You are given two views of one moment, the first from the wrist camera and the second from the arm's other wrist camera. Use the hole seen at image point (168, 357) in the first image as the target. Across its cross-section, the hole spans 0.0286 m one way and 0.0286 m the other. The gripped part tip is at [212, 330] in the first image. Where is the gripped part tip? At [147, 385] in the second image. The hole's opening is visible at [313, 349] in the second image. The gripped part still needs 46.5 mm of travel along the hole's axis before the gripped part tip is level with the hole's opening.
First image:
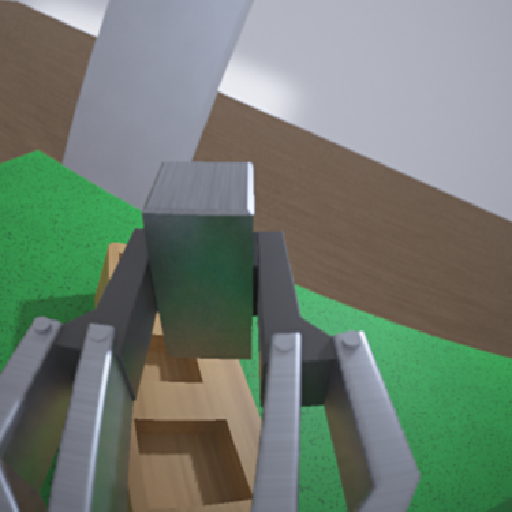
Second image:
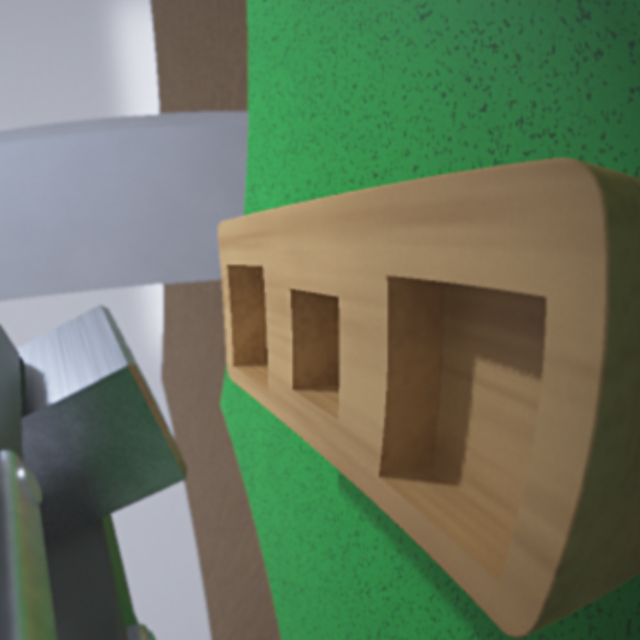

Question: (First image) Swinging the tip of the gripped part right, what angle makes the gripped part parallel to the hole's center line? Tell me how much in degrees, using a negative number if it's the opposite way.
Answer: -20
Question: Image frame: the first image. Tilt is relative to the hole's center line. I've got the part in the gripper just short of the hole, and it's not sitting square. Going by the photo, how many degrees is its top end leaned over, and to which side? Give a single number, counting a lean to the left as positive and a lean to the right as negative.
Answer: 20°
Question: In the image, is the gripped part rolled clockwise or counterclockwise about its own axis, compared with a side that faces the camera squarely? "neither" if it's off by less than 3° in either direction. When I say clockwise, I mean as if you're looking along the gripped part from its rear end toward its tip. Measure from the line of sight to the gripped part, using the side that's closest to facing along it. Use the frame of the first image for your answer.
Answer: clockwise
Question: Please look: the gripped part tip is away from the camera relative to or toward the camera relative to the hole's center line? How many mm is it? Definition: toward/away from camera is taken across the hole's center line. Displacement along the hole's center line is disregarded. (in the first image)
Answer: toward, 18.3 mm
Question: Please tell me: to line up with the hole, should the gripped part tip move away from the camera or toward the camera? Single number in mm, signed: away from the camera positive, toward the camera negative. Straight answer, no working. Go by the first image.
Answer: +18.3
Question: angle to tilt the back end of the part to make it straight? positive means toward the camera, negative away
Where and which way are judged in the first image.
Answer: -10°
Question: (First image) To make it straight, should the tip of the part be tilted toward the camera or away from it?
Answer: The tip should be tilted 10° toward the camera.
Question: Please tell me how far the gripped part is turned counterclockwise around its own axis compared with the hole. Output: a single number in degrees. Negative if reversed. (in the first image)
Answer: -17
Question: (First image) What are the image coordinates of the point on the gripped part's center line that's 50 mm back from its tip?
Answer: [204, 221]
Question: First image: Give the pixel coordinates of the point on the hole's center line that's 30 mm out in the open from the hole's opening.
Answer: [187, 317]
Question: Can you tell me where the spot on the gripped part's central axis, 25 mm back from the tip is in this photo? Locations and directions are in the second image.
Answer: [37, 439]
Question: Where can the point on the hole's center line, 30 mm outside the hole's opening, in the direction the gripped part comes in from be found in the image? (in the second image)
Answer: [202, 359]
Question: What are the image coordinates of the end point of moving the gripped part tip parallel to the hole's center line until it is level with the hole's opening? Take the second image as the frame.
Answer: [354, 364]
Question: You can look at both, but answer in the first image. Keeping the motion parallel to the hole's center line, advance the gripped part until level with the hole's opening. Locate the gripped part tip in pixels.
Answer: [177, 395]
